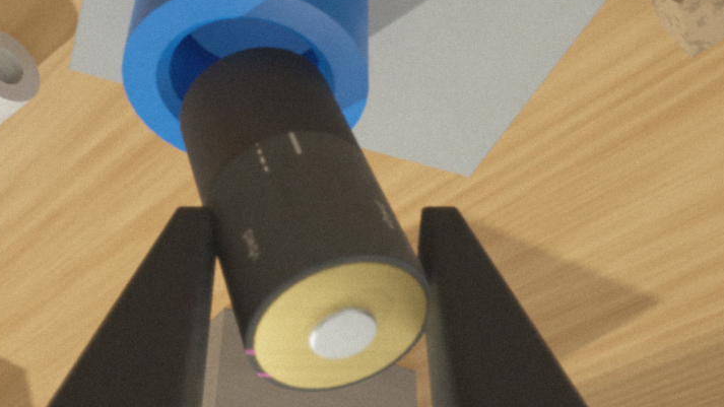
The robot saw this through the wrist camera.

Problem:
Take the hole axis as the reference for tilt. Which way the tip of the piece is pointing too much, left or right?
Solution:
It points too much to the left.

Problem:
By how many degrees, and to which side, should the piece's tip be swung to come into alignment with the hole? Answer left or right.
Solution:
16 degrees, right

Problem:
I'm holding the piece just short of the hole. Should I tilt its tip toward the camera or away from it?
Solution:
Toward the camera.

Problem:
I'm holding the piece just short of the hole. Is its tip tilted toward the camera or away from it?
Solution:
Away from the camera.

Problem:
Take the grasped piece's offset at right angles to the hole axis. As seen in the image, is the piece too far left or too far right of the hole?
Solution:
Too far right

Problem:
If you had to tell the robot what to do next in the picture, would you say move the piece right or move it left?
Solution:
I'd say move it left.

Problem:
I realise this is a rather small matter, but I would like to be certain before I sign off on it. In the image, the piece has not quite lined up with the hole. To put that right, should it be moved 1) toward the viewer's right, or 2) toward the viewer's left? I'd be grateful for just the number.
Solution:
2
